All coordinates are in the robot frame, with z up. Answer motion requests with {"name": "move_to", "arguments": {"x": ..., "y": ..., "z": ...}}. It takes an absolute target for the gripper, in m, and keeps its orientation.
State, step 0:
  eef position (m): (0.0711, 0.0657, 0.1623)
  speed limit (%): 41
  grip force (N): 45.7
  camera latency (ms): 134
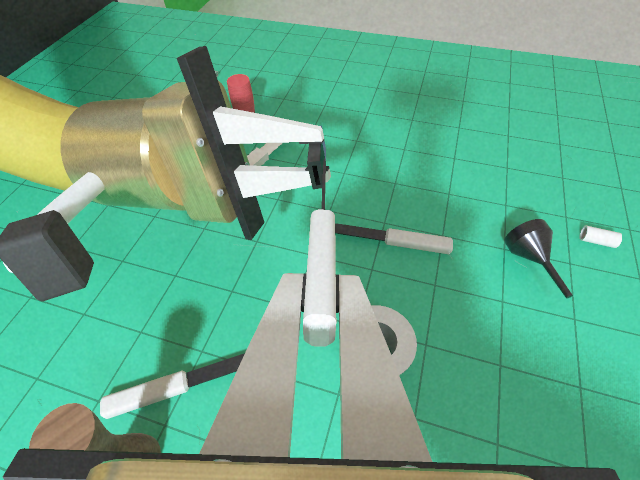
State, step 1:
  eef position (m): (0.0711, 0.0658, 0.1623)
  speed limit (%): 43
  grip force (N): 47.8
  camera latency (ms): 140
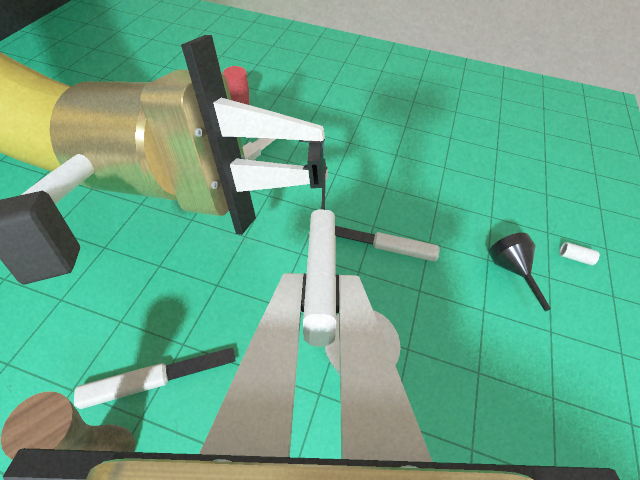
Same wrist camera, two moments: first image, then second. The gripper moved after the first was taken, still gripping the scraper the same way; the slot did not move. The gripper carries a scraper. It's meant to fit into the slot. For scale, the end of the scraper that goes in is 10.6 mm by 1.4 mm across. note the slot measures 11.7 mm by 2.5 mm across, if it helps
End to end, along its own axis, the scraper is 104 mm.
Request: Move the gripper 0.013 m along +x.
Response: {"name": "move_to", "arguments": {"x": 0.0841, "y": 0.0658, "z": 0.1623}}

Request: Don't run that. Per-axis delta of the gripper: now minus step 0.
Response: (0.0000, 0.0001, 0.0000)
